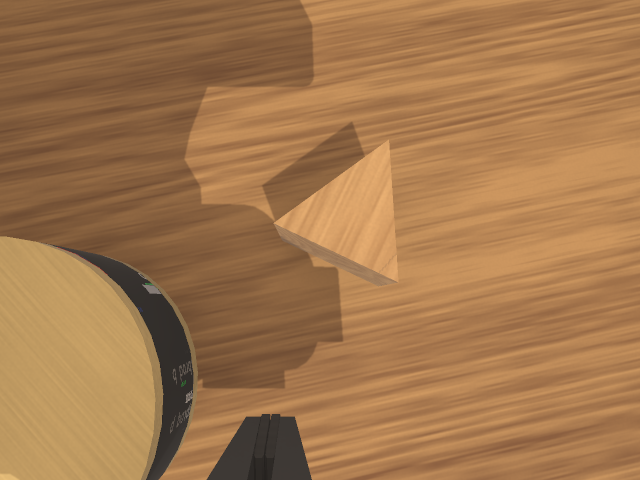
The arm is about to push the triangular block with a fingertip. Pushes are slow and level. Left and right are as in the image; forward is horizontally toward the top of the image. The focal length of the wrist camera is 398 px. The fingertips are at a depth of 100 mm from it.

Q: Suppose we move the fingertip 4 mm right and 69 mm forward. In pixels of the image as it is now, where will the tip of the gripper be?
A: [292, 171]

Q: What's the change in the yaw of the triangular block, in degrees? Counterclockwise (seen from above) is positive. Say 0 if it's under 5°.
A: -50

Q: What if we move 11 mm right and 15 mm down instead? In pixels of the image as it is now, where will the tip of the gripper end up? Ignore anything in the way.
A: [316, 418]
